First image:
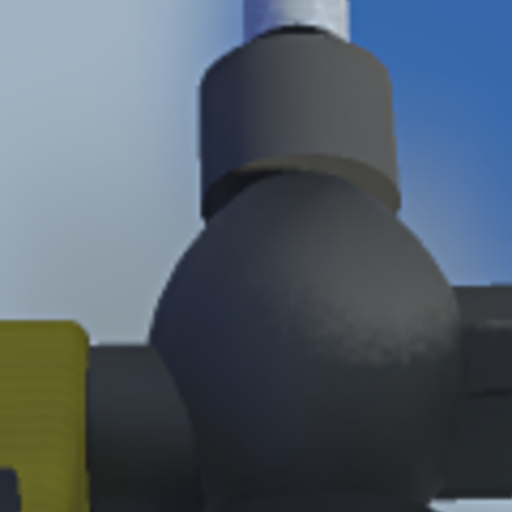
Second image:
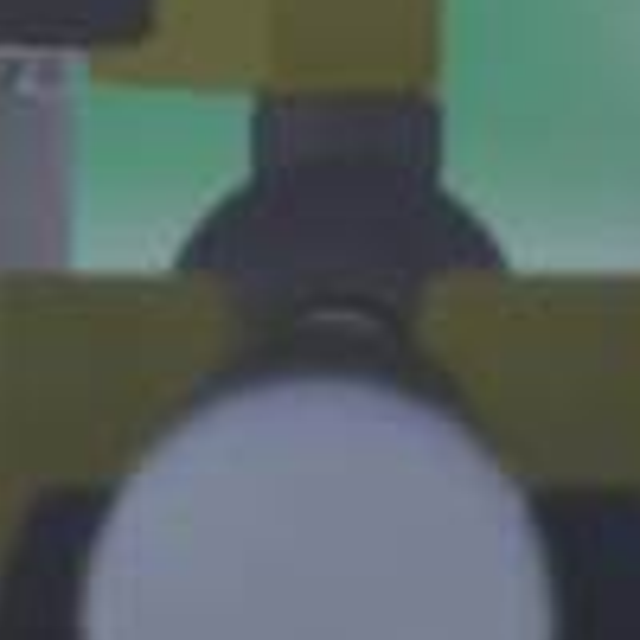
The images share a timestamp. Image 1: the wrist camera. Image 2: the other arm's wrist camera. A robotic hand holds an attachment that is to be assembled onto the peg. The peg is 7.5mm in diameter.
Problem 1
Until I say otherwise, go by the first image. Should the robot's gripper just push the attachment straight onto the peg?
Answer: Yes. It's lined up and straight, so guide it straight on.
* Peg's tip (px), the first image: (296, 55)
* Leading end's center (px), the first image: (295, 87)
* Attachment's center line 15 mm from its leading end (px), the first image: (304, 277)
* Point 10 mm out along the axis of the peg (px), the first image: (301, 177)
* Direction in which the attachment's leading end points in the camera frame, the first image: [-0.04, -0.80, 0.60]
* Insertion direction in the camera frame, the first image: [-0.03, -0.80, 0.60]
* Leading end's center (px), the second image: (339, 378)
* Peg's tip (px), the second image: (337, 387)
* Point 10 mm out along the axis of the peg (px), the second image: (338, 367)
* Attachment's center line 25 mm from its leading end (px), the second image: (341, 337)
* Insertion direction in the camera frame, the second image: [-0.05, -0.04, -1.00]
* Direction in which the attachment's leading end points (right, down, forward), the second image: [-0.05, -0.05, -1.00]
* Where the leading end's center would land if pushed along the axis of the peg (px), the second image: (338, 383)
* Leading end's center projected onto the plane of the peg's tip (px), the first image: (293, 56)
